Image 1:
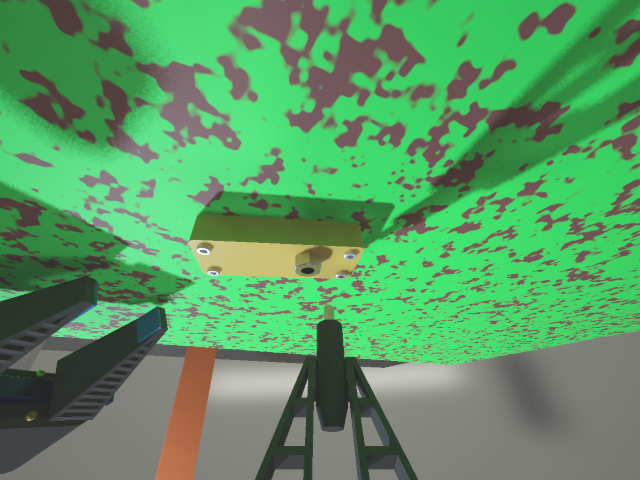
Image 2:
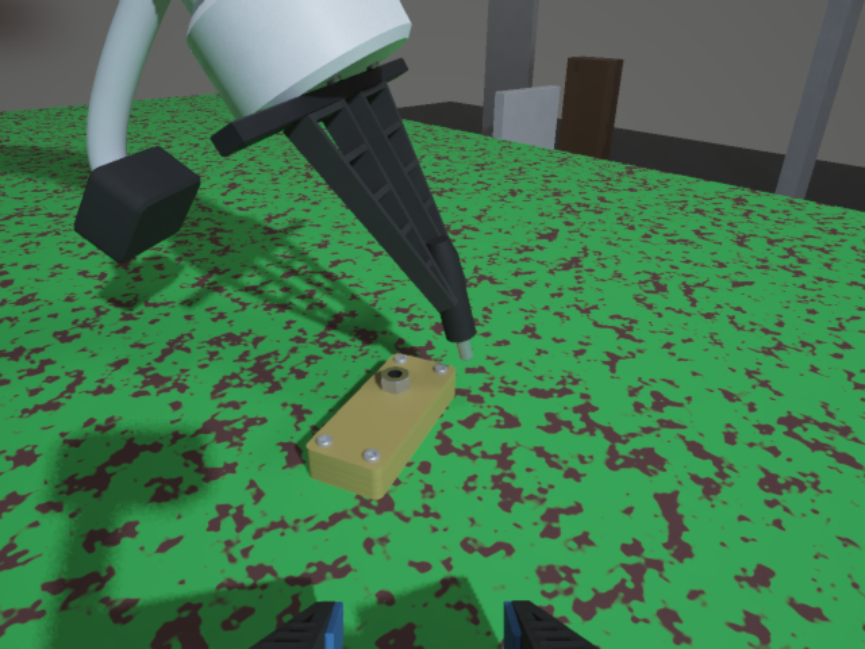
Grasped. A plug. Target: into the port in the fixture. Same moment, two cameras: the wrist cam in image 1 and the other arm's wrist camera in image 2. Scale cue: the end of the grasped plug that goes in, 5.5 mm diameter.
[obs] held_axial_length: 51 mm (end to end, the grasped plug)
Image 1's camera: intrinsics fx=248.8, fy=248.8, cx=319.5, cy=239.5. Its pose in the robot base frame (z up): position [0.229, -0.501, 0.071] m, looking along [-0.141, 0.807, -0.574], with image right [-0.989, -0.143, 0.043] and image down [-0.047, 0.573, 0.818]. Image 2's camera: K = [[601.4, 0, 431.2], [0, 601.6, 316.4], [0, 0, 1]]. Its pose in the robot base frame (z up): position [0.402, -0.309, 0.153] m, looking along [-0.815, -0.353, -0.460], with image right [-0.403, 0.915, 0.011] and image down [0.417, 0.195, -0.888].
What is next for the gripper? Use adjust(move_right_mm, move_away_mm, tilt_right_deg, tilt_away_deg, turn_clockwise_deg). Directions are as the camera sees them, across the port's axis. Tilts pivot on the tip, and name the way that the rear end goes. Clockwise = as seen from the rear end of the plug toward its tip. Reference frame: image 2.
adjust(-29.1, -2.0, 14, -1, 0)
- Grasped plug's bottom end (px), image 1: (328, 306)
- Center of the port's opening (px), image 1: (307, 270)
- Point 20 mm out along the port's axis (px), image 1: (308, 315)
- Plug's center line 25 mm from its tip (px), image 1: (330, 355)
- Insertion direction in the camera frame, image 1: [-0.04, -0.82, 0.57]
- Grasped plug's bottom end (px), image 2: (466, 358)
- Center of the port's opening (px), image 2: (395, 373)
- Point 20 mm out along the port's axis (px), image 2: (394, 330)
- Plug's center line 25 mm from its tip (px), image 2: (453, 303)
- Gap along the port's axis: 0.0067 m
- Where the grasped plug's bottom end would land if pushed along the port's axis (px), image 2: (466, 372)
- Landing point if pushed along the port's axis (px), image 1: (328, 294)
